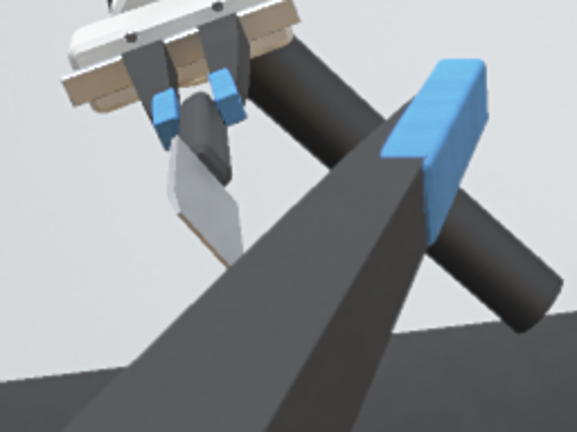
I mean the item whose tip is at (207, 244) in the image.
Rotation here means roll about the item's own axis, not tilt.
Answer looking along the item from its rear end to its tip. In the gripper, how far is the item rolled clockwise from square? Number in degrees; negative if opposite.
16

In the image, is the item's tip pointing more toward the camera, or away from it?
toward

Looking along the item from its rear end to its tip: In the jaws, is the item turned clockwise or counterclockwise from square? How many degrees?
clockwise, 16°
